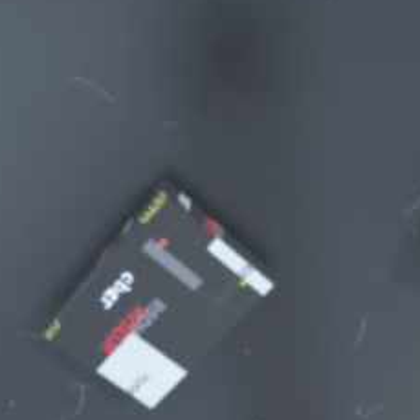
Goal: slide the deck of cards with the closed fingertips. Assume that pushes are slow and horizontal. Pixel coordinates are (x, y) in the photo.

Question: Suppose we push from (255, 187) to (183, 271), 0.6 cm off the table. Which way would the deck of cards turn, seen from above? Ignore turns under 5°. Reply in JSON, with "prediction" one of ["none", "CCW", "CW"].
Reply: {"prediction": "none"}
